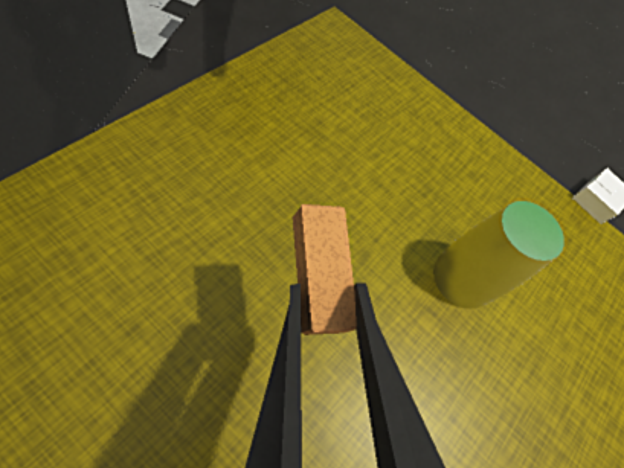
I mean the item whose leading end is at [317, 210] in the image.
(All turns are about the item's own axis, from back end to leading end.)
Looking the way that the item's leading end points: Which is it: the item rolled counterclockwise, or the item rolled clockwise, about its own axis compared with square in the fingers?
Clockwise

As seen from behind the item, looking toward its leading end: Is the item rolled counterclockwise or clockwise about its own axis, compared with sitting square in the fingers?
Clockwise

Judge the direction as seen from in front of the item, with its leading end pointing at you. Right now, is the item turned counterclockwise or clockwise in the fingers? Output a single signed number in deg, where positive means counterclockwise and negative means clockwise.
+19.6

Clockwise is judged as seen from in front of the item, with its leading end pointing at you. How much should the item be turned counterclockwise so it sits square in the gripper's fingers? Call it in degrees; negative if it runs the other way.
-19.6
